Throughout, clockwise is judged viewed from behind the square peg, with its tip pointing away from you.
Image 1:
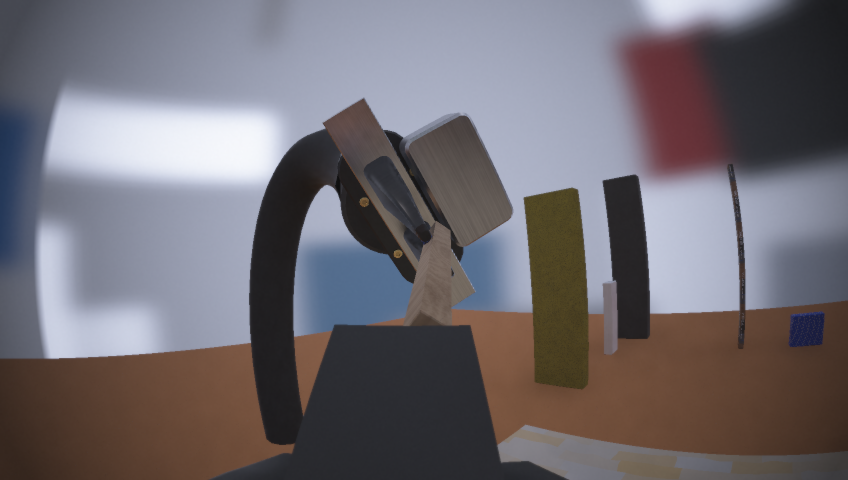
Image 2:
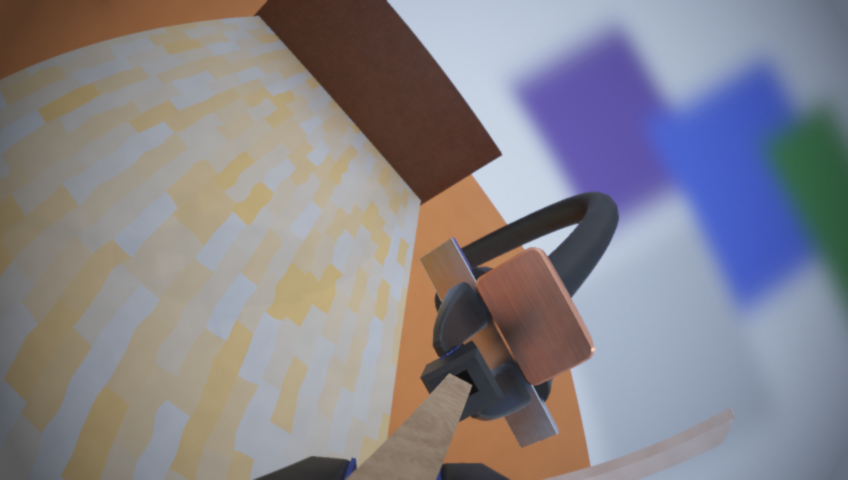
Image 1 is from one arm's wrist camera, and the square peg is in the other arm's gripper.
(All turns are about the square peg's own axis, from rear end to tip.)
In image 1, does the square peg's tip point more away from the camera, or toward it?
Toward
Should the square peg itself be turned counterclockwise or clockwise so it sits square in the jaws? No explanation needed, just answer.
Counterclockwise
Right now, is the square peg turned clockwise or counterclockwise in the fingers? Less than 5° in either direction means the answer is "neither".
Clockwise
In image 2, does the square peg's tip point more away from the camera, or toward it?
Away
